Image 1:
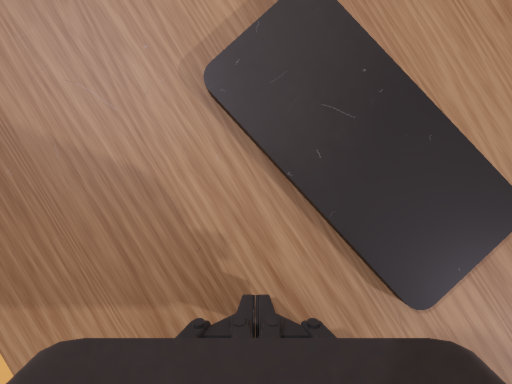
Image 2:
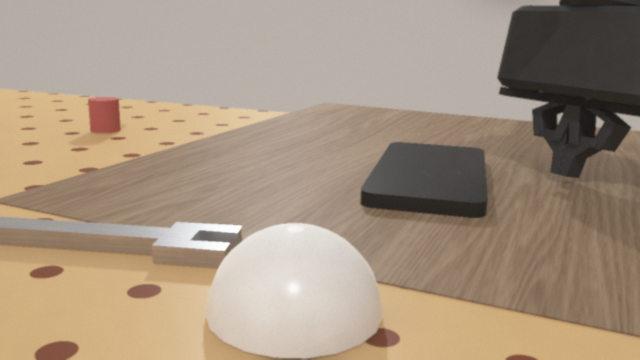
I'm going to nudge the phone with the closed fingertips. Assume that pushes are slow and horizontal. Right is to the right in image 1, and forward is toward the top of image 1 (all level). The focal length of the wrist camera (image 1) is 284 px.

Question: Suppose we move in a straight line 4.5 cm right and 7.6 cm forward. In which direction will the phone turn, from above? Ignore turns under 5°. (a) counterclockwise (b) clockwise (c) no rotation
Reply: c

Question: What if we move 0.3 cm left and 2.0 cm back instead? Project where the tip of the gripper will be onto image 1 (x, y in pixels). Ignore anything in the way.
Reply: (249, 355)
